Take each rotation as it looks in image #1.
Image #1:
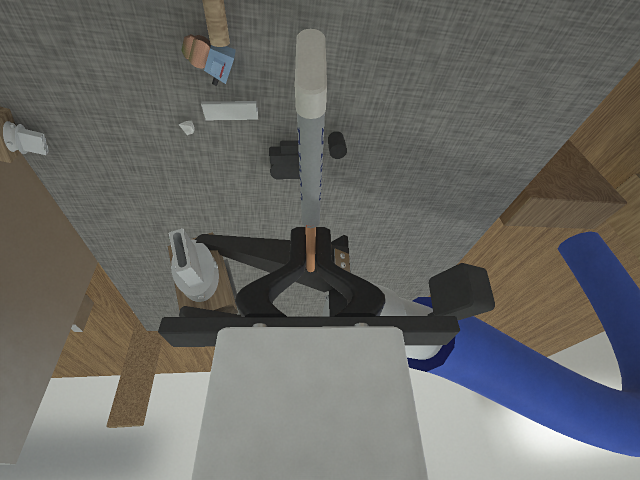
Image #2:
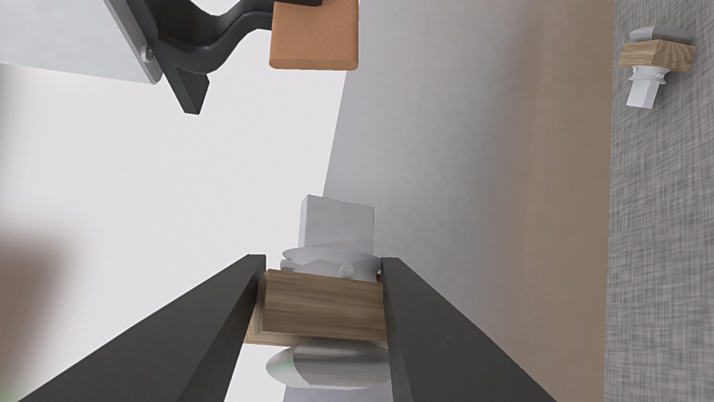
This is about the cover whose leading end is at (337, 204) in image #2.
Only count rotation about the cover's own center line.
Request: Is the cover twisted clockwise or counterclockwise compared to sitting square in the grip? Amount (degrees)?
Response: Counterclockwise, 21°

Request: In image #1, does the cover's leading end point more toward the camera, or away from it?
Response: Toward

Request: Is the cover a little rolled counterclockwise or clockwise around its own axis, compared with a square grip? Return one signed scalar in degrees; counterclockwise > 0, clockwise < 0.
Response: 21
